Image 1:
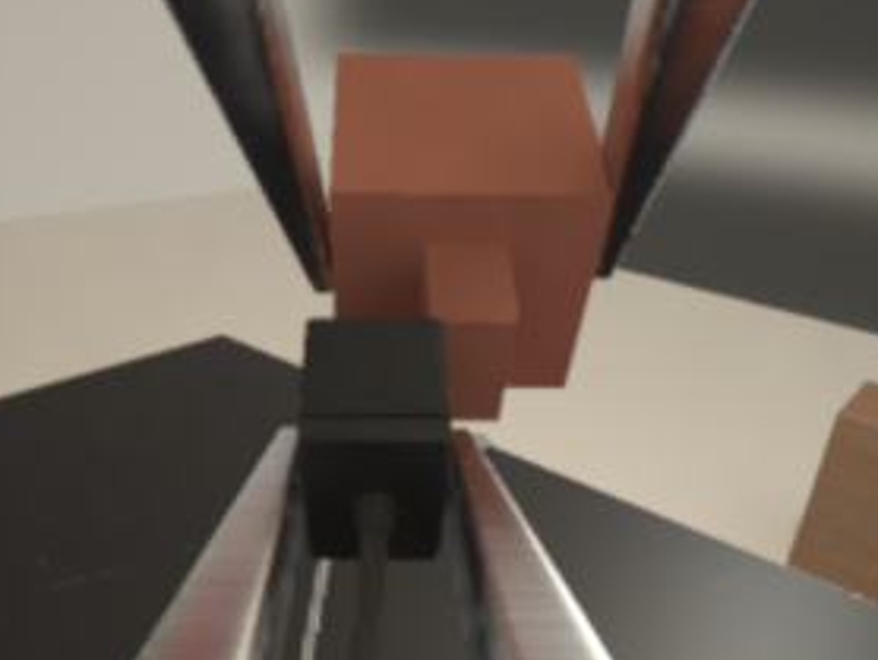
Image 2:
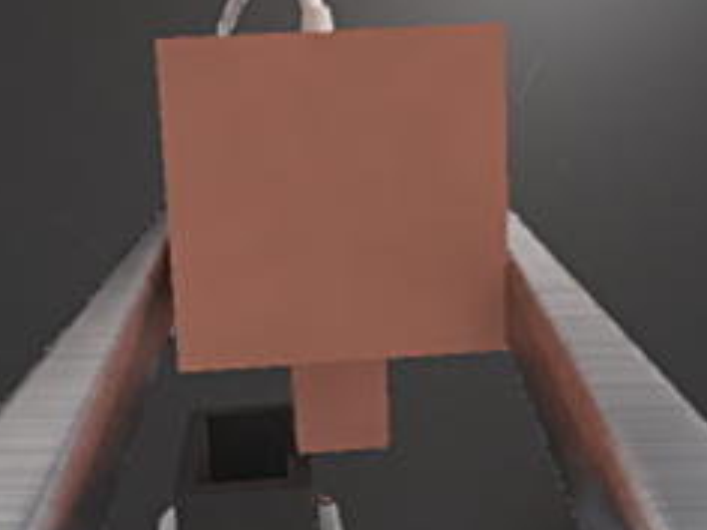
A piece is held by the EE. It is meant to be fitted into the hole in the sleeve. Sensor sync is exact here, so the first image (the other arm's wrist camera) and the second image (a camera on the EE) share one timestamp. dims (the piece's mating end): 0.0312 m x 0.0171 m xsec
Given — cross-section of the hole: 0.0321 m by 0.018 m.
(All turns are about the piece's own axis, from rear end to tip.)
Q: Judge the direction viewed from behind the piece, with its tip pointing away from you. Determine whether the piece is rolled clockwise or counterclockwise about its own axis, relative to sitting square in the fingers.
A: Counterclockwise
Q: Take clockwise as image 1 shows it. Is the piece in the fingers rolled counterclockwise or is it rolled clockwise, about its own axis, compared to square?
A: Clockwise
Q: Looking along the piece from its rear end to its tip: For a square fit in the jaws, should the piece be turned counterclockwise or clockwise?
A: Clockwise
